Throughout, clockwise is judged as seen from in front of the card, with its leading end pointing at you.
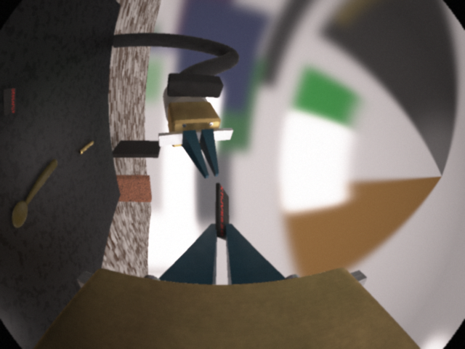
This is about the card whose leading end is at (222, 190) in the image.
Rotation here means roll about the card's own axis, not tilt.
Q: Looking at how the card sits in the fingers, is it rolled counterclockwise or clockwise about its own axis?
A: Clockwise
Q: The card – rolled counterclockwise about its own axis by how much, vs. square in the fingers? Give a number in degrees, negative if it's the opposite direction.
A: -16
